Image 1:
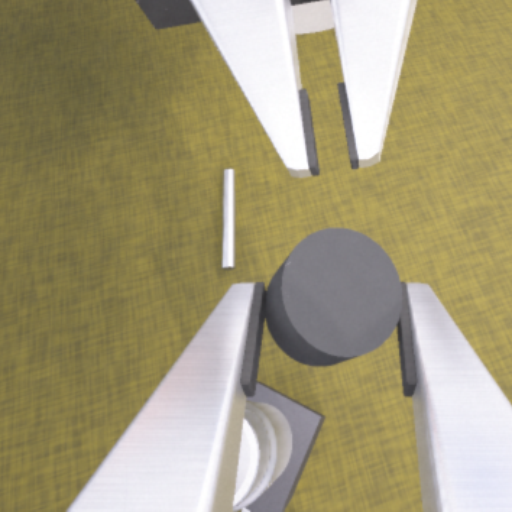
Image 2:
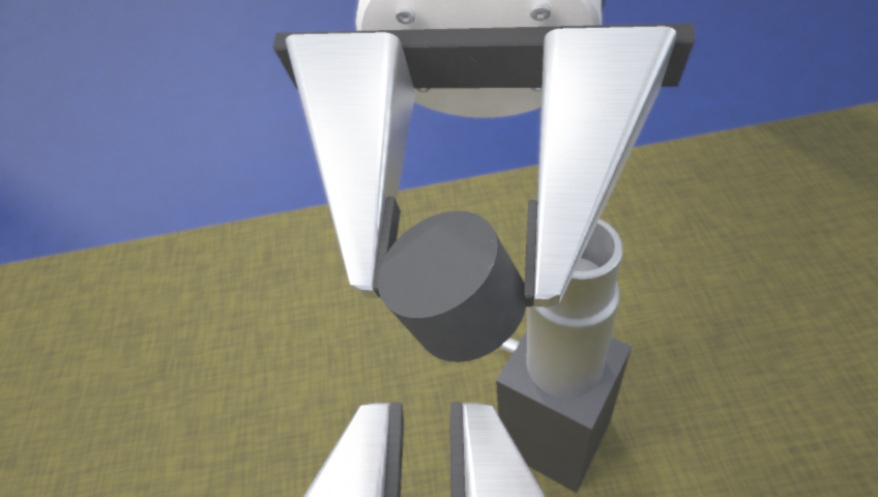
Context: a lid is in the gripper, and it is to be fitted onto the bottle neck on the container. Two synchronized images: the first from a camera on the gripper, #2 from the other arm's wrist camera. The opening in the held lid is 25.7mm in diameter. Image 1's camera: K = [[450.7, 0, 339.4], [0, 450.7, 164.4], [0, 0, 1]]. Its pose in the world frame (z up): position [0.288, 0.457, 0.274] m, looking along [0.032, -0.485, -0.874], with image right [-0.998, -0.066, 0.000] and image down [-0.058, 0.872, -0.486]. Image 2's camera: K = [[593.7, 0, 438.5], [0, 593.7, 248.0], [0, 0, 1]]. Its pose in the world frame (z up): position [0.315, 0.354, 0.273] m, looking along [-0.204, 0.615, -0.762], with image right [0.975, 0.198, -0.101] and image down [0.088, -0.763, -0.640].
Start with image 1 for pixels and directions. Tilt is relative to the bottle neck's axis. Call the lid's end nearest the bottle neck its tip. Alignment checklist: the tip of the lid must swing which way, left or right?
right

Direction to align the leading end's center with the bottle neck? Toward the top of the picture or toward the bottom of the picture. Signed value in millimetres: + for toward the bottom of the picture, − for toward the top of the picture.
34.4

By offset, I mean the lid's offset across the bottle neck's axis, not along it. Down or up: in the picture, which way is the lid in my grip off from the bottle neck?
up

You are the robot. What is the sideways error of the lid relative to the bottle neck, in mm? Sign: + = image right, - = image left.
+27.2 mm

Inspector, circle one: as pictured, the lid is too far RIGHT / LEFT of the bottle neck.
Right

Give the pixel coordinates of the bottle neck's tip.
(210, 459)

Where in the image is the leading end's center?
(318, 306)

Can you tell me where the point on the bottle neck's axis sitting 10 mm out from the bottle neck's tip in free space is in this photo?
(199, 463)

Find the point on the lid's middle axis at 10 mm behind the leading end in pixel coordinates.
(331, 297)

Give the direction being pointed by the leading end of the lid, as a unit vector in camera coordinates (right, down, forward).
[-0.33, 0.47, 0.82]

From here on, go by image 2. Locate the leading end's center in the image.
(470, 308)

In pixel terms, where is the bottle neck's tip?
(578, 244)

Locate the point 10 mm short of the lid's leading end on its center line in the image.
(453, 285)

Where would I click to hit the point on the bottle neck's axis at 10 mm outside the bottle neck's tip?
(581, 220)

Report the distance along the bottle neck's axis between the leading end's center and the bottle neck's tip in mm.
15.0 mm

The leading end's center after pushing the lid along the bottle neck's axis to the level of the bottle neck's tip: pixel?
(473, 341)

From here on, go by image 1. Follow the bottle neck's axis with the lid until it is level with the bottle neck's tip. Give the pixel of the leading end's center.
(321, 317)

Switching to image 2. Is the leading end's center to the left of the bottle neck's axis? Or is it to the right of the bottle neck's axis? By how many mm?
27.8 mm left
